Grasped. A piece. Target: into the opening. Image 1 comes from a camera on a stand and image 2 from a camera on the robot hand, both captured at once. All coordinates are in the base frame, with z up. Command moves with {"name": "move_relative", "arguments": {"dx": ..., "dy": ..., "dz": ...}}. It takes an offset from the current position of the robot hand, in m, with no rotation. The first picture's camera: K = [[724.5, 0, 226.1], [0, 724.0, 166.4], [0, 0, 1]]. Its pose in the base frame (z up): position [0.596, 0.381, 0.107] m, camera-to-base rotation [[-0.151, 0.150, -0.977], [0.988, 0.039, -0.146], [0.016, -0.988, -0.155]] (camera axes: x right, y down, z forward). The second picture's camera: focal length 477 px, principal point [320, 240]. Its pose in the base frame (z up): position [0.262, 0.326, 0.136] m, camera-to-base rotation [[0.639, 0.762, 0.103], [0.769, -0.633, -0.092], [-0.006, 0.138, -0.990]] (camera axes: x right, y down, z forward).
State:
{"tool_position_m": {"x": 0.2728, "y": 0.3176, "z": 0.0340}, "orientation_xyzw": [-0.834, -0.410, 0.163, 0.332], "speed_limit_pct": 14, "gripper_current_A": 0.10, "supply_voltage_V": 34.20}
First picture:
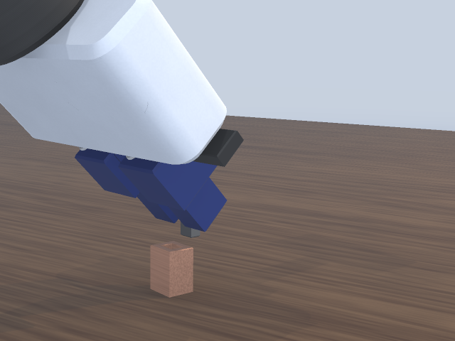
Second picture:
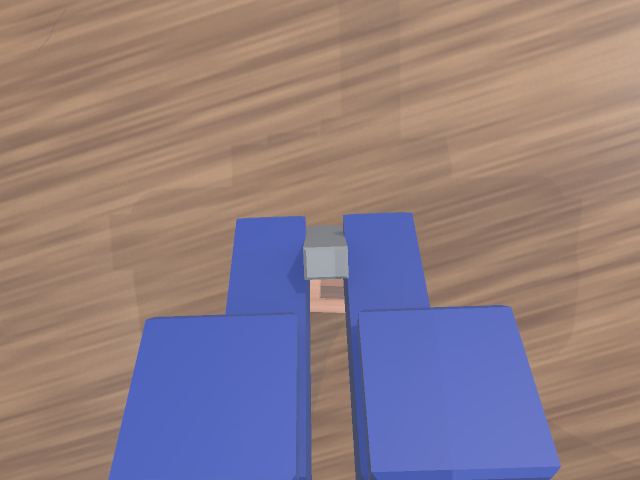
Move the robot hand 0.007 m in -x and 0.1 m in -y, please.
{"name": "move_relative", "arguments": {"dx": -0.0070, "dy": -0.1000, "dz": 0.0000}}
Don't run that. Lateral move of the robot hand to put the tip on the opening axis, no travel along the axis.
{"name": "move_relative", "arguments": {"dx": 0.0118, "dy": -0.0061, "dz": 0.0000}}
